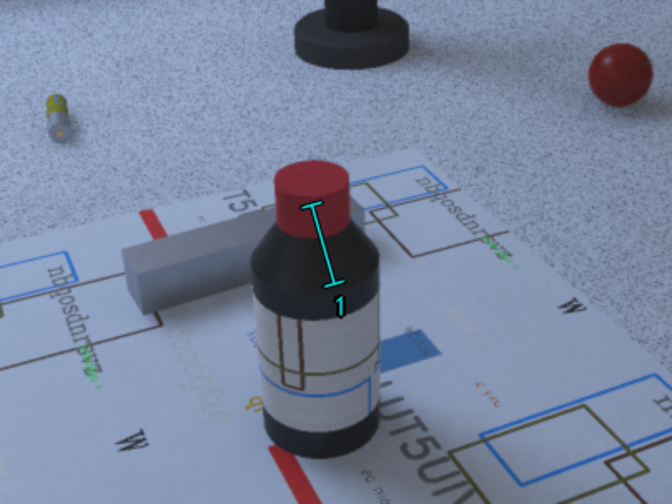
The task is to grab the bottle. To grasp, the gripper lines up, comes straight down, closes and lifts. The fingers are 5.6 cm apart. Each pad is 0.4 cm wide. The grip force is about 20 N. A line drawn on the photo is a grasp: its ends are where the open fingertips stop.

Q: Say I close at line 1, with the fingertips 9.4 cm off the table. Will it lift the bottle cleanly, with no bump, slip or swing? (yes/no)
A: yes
